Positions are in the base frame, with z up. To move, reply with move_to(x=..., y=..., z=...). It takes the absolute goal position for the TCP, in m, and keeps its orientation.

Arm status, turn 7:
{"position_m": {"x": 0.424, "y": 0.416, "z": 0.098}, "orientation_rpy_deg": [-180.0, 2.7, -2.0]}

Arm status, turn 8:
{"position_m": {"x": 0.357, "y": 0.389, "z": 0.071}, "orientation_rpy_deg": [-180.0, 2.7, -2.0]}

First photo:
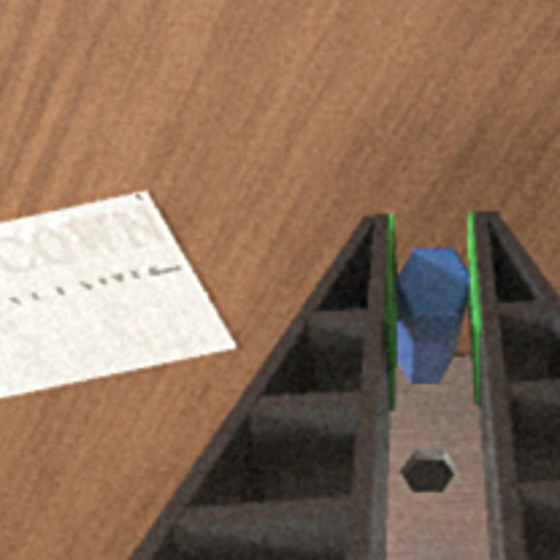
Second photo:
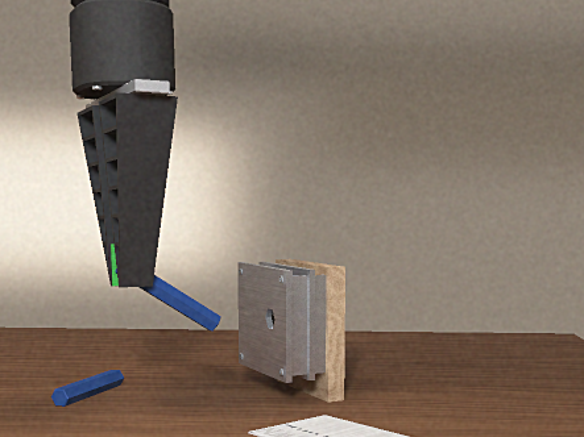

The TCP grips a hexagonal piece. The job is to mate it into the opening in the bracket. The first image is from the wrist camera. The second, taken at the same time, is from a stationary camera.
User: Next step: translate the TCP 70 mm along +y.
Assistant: move_to(x=0.357, y=0.459, z=0.071)

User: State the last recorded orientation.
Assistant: [-180.0, 2.7, -2.0]

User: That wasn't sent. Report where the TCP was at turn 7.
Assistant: {"x": 0.424, "y": 0.416, "z": 0.098}
